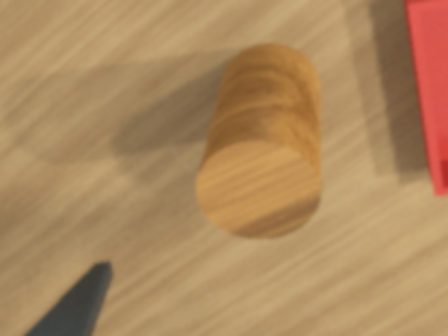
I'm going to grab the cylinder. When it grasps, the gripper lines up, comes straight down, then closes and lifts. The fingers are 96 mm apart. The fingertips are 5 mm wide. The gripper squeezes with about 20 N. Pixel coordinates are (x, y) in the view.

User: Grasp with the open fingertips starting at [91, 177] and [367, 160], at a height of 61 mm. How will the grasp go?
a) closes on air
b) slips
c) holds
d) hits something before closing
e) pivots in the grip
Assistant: c
